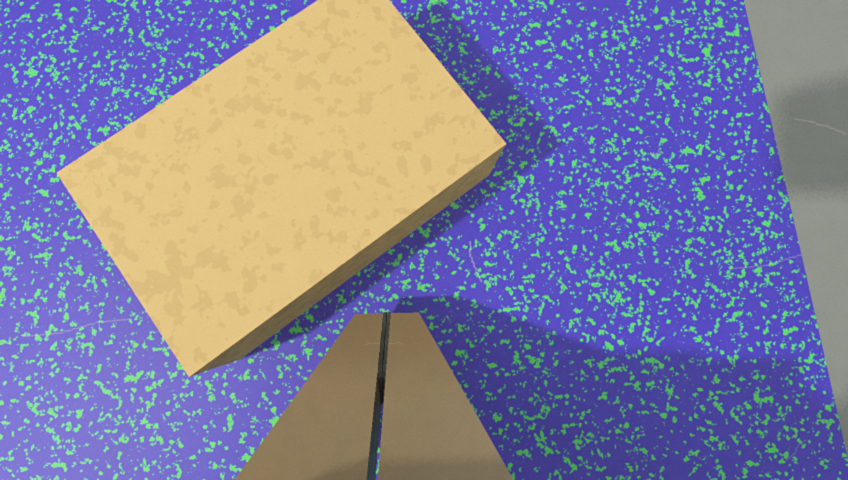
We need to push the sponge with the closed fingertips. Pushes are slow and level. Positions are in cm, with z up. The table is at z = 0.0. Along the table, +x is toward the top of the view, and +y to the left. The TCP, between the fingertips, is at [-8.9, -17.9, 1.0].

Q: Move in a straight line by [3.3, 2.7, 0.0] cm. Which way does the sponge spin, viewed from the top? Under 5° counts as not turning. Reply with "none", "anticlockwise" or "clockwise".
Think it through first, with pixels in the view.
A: The push goes from [388, 324] to [298, 214].
In the view, it goes mostly up.
The center of mass is at [298, 174]. Projected to the push's height, it's at [302, 177].
The push's line passes left of the center of mass.
Pushing up, left of the center of mass, turns it clockwise.
Answer: clockwise
